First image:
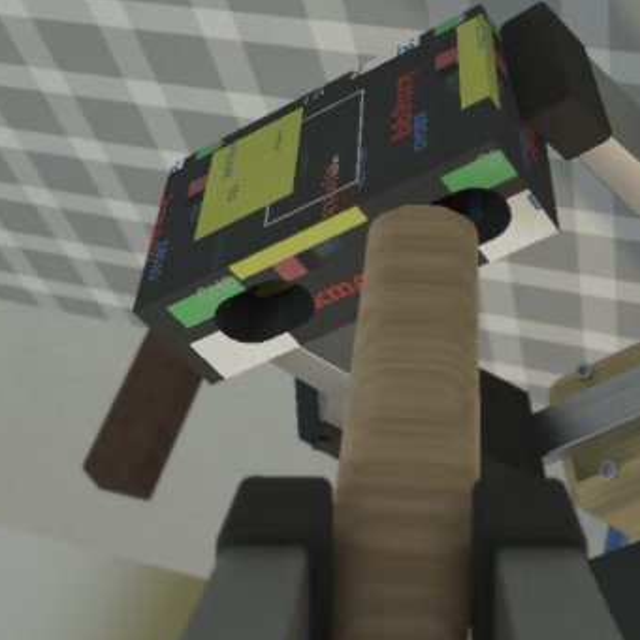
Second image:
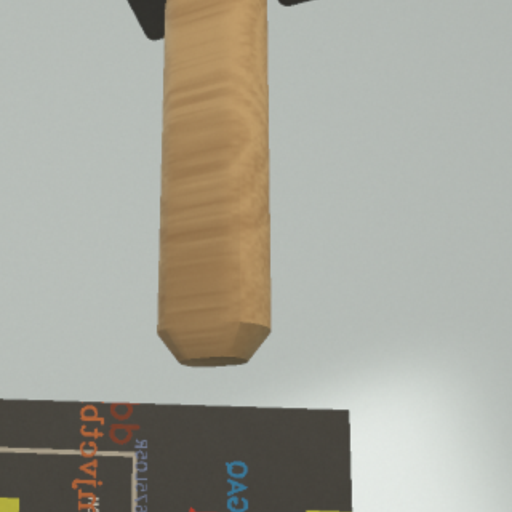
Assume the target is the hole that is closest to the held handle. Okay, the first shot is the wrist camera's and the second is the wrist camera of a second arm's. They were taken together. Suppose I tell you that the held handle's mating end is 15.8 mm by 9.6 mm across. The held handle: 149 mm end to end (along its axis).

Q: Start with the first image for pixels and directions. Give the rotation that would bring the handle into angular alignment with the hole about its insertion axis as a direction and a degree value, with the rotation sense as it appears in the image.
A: anticlockwise 32 deg
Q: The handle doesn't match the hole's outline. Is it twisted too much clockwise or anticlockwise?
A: clockwise
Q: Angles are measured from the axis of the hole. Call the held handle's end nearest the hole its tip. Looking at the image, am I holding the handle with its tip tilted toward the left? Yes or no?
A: No
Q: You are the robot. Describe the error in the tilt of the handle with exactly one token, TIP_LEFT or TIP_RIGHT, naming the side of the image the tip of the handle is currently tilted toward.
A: TIP_RIGHT
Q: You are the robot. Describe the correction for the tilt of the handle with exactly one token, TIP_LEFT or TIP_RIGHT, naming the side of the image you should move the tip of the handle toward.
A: TIP_LEFT
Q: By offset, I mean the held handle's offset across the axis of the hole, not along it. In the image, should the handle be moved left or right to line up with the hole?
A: Right
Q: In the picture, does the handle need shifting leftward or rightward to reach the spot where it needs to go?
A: It needs shifting rightward.
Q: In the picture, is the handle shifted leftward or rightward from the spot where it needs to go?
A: It's shifted leftward.
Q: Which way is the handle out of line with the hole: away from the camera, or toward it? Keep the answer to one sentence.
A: It is out of line toward the camera.
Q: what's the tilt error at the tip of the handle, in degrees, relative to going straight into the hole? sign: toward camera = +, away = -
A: -6°
